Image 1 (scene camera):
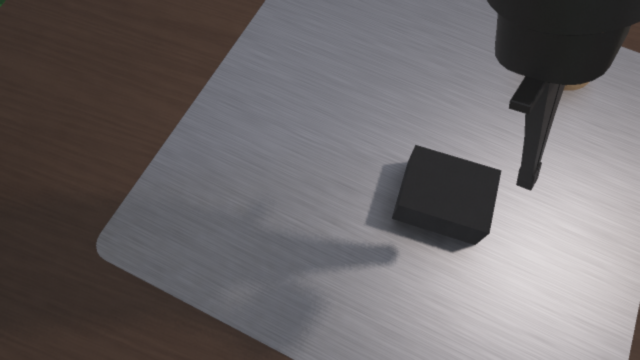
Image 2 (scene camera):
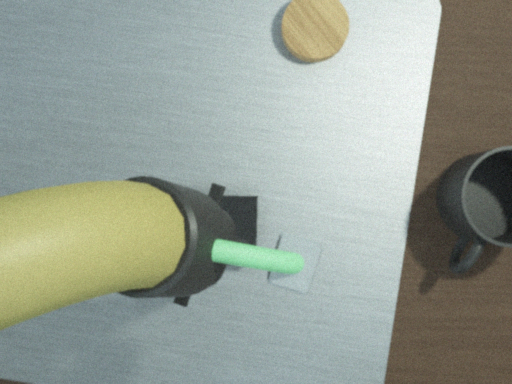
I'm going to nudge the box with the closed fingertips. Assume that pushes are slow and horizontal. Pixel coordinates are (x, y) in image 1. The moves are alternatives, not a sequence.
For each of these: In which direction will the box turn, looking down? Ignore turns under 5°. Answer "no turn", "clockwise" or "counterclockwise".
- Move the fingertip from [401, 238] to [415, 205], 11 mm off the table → clockwise
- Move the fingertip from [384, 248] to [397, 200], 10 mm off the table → clockwise
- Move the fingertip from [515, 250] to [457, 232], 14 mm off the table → clockwise
